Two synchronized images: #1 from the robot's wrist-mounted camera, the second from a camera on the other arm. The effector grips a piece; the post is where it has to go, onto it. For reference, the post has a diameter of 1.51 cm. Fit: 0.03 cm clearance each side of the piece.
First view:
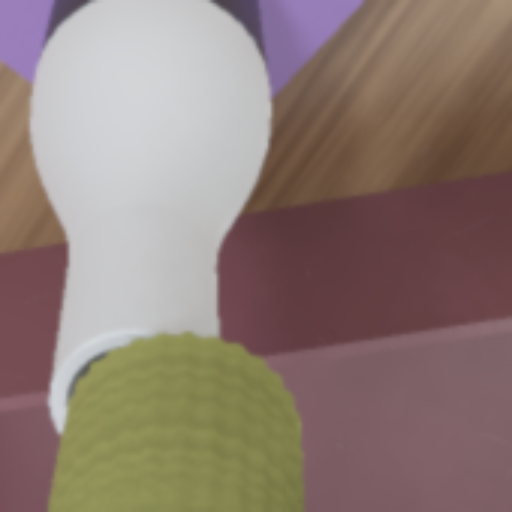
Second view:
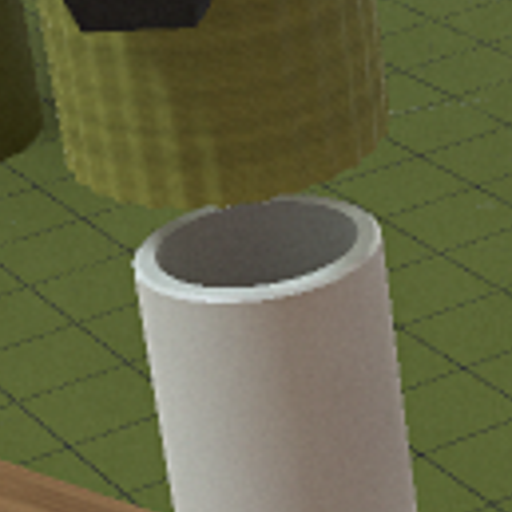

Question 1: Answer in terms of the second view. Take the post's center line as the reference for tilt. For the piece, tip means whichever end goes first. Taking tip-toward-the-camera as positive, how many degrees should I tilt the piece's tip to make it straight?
3 degrees
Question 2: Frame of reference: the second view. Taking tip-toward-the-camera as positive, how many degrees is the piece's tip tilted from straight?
-3 degrees
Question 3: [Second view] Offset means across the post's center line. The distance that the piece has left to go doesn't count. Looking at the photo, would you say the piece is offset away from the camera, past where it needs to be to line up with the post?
Yes
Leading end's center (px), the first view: (182, 431)
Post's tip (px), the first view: (135, 404)
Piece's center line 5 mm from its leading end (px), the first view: (179, 478)
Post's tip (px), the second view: (256, 243)
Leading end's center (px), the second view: (228, 135)
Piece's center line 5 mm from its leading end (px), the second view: (217, 61)
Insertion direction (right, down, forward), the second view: [0.10, 0.90, 0.43]
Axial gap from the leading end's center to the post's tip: 5.4 mm
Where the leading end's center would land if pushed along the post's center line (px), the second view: (240, 215)
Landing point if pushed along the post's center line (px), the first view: (182, 386)
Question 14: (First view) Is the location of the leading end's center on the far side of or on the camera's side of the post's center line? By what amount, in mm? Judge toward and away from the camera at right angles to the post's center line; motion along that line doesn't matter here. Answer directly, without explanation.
2.0 mm to the camera's side
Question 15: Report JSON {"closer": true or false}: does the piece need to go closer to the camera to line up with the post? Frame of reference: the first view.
{"closer": false}
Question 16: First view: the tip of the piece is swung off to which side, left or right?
right
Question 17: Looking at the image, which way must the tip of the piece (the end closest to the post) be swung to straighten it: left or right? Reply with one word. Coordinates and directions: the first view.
left
